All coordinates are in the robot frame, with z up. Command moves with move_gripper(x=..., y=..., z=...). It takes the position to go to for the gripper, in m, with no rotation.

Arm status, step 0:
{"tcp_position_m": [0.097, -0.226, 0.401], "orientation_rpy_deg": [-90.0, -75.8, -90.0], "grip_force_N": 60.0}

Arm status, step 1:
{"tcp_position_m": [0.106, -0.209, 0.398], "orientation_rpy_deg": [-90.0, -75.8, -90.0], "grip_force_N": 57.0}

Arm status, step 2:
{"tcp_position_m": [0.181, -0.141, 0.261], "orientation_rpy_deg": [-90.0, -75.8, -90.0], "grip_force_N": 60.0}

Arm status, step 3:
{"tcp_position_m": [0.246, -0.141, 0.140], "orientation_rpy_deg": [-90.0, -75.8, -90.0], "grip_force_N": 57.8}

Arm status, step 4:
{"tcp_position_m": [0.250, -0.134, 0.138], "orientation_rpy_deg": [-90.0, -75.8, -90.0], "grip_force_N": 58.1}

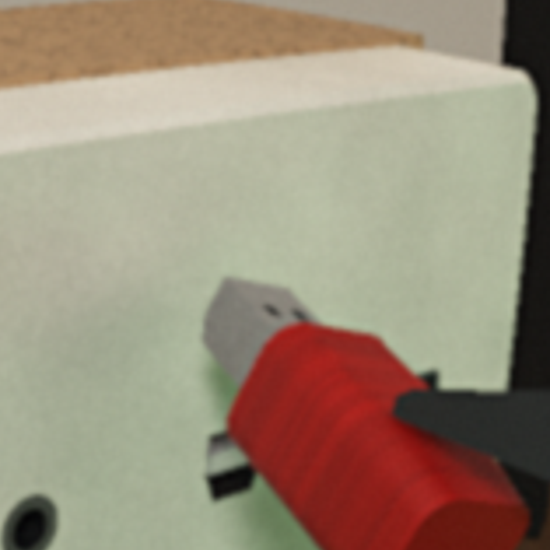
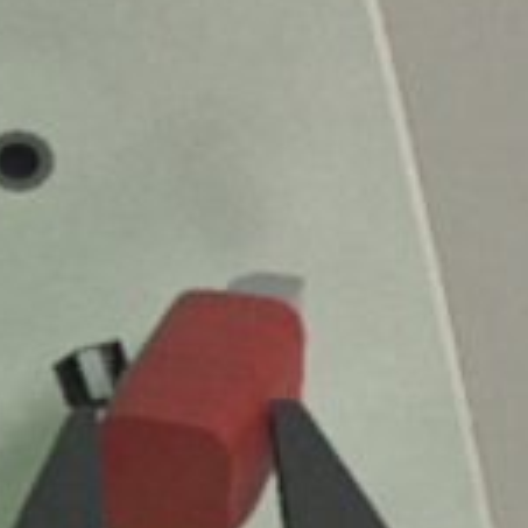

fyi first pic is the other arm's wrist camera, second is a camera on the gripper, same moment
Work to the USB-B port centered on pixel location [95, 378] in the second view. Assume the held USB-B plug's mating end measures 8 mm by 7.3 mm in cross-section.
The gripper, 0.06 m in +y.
move_gripper(x=0.250, y=-0.074, z=0.138)
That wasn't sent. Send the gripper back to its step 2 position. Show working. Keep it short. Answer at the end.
Now at [0.250, -0.134, 0.138]
Move by [-0.069, -0.007, 0.123]
x: 0.250 - 0.069 = 0.181
y: -0.134 - 0.007 = -0.141
z: 0.138 + 0.123 = 0.261
So: move_gripper(x=0.181, y=-0.141, z=0.261)
